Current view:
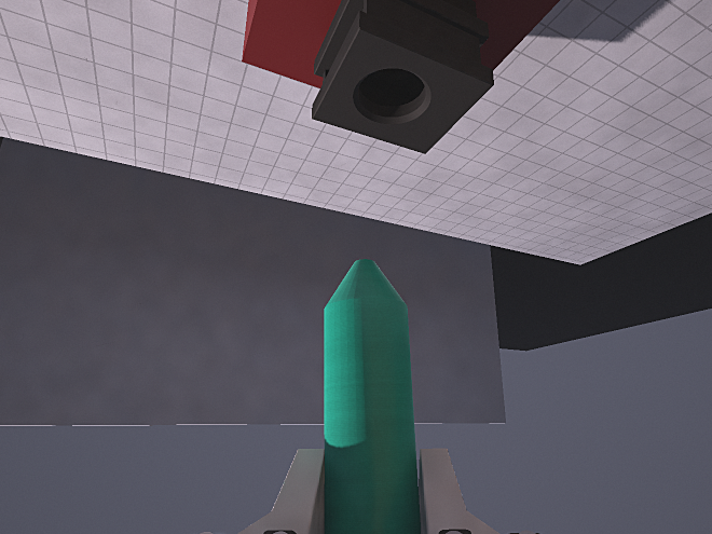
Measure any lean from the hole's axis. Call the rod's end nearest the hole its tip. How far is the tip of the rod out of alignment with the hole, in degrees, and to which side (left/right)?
2 degrees, left
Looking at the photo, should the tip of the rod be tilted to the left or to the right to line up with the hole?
To the right.
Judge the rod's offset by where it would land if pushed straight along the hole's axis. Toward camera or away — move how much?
10.4 mm away from the camera.
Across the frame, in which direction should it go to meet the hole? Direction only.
right
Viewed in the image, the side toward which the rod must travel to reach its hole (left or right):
Right
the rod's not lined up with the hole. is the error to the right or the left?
to the left
